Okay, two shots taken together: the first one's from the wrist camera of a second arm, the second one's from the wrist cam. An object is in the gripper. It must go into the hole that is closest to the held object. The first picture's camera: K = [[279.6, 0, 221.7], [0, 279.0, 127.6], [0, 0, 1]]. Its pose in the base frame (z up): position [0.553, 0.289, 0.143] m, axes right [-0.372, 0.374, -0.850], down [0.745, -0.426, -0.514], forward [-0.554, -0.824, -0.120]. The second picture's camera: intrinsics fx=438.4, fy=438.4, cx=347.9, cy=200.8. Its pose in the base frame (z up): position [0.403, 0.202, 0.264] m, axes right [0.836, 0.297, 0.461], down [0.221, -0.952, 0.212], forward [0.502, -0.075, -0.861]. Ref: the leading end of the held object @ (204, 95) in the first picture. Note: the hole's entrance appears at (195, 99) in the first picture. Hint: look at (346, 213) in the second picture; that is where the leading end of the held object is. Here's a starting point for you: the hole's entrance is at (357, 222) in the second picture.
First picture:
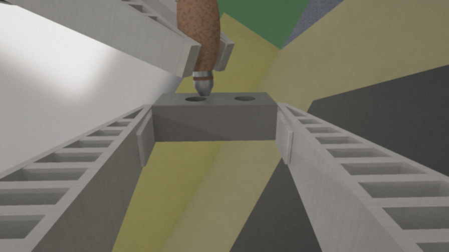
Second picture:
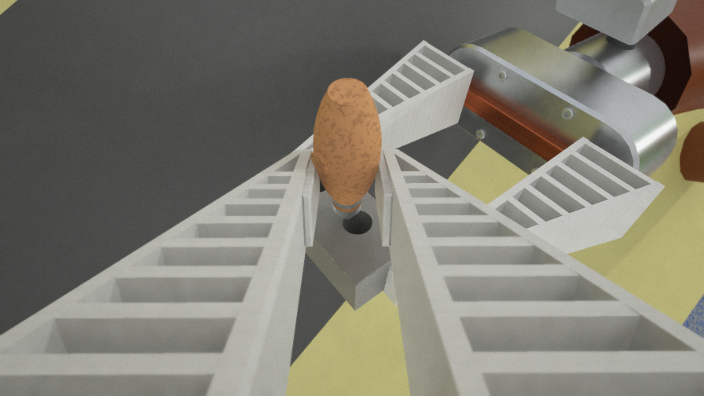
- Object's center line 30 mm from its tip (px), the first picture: (198, 25)
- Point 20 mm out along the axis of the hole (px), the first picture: (194, 53)
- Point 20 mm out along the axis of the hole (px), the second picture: (358, 180)
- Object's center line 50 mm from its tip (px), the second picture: (347, 93)
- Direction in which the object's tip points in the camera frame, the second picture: [-0.01, 0.58, 0.81]
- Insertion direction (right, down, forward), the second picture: [0.00, 0.64, 0.77]
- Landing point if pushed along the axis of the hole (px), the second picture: (346, 216)
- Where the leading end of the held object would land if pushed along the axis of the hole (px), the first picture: (204, 98)

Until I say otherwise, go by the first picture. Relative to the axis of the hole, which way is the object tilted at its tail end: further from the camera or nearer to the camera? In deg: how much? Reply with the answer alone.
Further, 2°

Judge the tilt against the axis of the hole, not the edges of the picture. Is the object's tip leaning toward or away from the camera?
It's leaning toward the camera.

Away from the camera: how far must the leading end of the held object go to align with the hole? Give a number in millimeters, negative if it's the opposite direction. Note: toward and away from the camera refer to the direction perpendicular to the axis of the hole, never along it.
-0.9

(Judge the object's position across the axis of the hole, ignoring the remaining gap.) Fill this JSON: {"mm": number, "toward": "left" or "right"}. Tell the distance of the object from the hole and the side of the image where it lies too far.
{"mm": 4.1, "toward": "right"}

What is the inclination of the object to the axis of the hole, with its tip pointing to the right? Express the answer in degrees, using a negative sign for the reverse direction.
3

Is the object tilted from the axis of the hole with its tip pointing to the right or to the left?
Right

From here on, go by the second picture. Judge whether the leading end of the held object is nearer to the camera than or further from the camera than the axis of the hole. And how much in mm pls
Further, 2.4 mm

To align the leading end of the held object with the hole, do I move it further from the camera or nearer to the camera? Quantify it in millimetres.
Nearer, 2.4 mm
